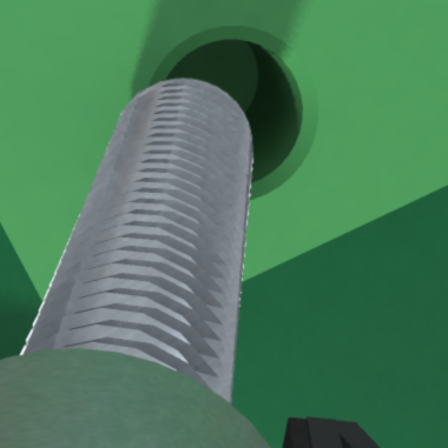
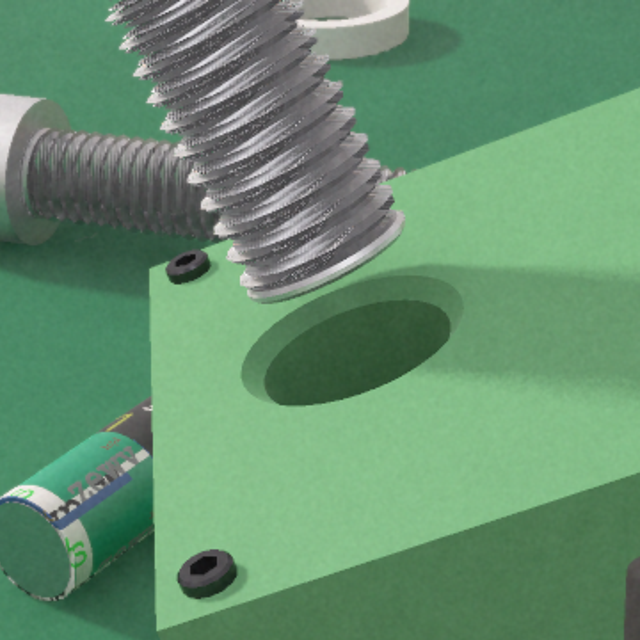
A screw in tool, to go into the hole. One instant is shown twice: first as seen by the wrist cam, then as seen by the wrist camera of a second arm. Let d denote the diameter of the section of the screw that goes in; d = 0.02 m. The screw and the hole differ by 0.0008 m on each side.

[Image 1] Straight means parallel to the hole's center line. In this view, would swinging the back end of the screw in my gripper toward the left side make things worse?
Yes
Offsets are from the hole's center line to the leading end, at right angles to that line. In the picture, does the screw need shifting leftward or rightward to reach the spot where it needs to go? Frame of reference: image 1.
It needs shifting rightward.
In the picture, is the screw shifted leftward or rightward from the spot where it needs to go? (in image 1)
It's shifted leftward.
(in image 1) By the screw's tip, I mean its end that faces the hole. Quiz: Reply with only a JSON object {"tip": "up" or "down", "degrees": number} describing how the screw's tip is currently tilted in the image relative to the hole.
{"tip": "up", "degrees": 10.2}
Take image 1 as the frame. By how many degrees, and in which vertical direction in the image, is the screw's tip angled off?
10.2° up
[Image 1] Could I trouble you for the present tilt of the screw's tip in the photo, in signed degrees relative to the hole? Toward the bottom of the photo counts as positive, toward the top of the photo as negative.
-10.2°
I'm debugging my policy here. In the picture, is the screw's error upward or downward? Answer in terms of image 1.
Downward
